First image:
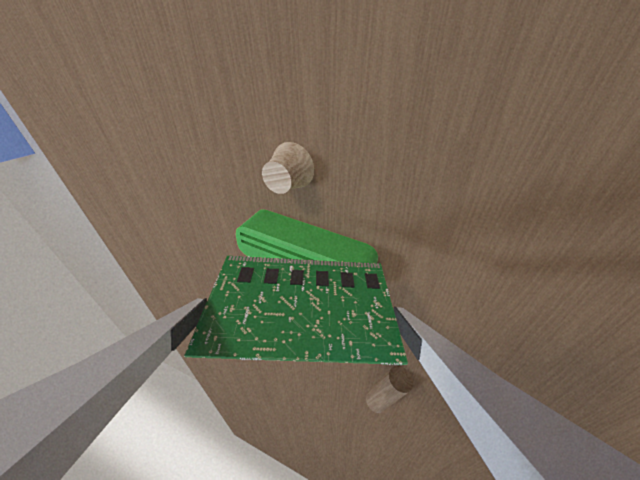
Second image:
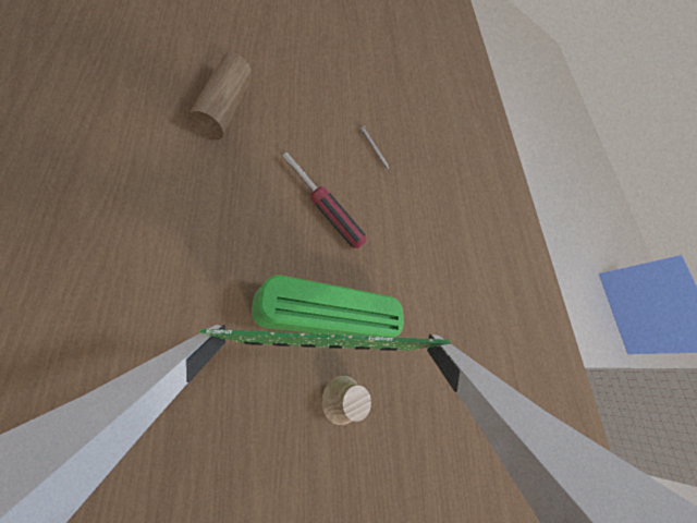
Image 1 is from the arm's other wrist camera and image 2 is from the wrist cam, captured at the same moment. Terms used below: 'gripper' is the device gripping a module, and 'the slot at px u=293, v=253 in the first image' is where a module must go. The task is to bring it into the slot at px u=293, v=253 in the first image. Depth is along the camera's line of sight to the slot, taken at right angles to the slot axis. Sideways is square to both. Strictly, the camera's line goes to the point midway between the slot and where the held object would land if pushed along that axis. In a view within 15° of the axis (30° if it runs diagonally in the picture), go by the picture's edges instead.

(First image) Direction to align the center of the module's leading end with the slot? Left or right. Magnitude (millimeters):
left, 8.6 mm

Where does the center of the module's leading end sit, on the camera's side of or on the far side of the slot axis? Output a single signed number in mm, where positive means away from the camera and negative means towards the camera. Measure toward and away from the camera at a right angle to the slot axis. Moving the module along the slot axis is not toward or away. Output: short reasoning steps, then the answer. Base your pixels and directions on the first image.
The first image: leading end at (304, 260), slot at (293, 253)
The second image: leading end at (328, 345), slot at (343, 320)
Let g be the gap along the axis, d the offset away from the first image's camera, and s the offset to the right in the first image
s ≈ 8.6 mm
In the first image it looks -1.1 mm out along the axis: 0.76 g + 0.65 d - 0.02 s = -1.1
In the second image it looks 11.5 mm across the axis (down is positive): -0.69 d - 0.72 s = 11.5
Solving: g = 20.7 mm, d = -25.6 mm
=> -25.6

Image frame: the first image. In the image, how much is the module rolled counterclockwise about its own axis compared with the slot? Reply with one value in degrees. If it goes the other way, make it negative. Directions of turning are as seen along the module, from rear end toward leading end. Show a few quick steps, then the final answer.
Across its leading end, its midline runs from (231, 256) to (376, 264)
Matched to the slot, that would run from (230, 255) to (376, 265)
So it's rolled about 1° counterclockwise
=> +1
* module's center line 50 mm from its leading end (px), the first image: (299, 336)
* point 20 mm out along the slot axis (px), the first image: (279, 271)
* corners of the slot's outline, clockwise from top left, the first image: (240, 232), (354, 274), (353, 278), (240, 235)
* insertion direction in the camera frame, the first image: [0.40, -0.56, 0.72]
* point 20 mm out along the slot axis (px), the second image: (357, 315)
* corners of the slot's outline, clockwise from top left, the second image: (276, 308), (397, 325), (398, 330), (275, 313)
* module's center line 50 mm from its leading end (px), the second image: (328, 338)
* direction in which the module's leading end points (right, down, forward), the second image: [-0.06, 0.34, 0.94]
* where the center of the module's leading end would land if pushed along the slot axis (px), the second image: (315, 347)
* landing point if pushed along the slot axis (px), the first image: (318, 241)
